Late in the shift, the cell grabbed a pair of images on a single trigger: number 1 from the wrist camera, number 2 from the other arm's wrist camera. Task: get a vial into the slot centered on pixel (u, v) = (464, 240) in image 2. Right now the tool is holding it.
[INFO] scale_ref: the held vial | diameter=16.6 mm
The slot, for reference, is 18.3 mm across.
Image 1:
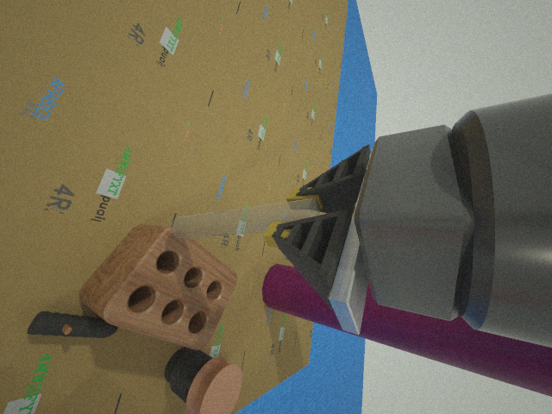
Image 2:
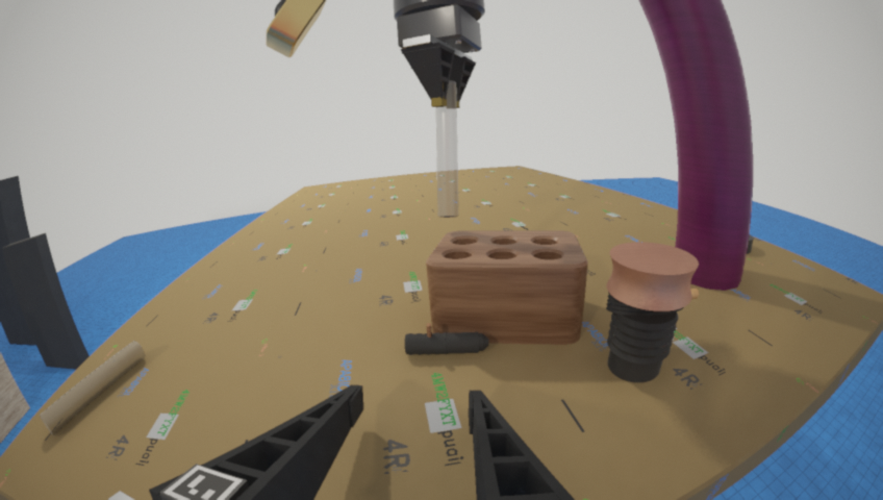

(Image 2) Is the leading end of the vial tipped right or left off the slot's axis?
Left

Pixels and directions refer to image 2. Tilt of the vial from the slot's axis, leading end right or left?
Left

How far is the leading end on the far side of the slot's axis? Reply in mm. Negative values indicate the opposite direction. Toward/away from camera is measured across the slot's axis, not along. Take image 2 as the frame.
25.9

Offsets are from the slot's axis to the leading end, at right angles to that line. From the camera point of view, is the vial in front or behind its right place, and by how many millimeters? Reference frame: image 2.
Behind, 25.9 mm

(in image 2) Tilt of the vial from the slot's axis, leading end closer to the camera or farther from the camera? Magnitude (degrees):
Closer, 8°

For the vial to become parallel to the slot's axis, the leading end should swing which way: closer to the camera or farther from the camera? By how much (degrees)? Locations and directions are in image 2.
Farther, 8°

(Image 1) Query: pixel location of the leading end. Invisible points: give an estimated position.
[180, 227]

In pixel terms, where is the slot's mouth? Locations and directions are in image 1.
[169, 262]

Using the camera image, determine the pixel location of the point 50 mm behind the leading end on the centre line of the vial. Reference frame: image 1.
[230, 222]

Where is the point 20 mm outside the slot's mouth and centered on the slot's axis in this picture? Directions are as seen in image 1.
[183, 266]

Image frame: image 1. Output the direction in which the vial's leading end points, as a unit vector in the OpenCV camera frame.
[-0.88, 0.11, 0.47]

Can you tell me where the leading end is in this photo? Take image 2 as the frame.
[448, 216]

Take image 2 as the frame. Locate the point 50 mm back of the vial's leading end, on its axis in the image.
[447, 153]

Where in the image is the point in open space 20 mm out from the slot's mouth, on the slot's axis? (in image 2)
[463, 213]

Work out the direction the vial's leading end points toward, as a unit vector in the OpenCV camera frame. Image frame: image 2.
[0.02, 0.98, 0.18]

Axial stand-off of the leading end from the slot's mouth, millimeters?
12.3 mm

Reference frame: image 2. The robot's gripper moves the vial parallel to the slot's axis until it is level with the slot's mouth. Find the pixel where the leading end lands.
[449, 231]

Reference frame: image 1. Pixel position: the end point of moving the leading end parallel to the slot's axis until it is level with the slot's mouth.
[172, 226]
